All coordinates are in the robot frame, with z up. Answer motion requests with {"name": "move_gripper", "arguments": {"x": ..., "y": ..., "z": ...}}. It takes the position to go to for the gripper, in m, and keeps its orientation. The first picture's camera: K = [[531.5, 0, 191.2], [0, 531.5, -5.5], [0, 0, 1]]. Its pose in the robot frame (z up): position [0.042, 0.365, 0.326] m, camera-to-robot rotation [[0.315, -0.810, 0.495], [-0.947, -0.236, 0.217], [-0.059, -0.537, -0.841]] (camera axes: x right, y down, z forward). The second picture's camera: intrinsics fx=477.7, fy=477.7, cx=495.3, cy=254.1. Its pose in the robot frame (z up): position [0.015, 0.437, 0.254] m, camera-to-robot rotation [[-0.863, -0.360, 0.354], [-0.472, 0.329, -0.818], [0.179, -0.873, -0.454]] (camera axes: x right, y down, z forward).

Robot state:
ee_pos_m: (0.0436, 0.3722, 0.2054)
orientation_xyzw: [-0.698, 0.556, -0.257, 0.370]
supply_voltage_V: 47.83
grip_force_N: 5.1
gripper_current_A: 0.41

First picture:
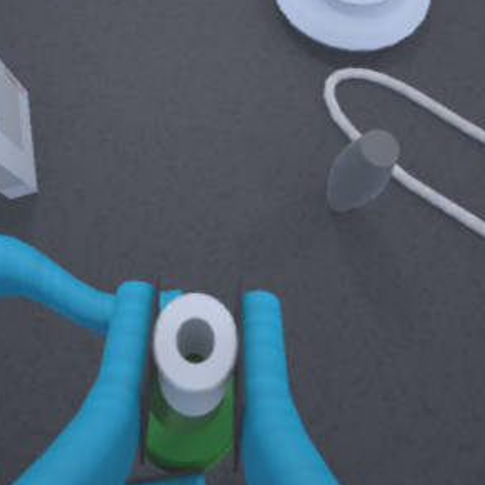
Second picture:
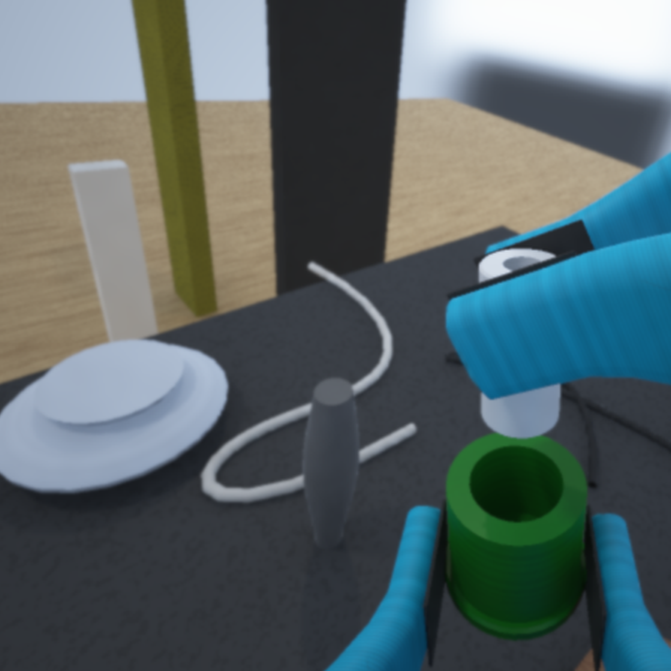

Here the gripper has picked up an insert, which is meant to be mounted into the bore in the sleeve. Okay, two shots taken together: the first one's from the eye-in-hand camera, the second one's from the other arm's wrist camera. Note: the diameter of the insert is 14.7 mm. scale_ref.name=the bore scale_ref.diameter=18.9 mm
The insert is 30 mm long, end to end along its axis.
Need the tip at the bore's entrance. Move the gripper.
{"name": "move_gripper", "arguments": {"x": 0.0400, "y": 0.3740, "z": 0.1898}}
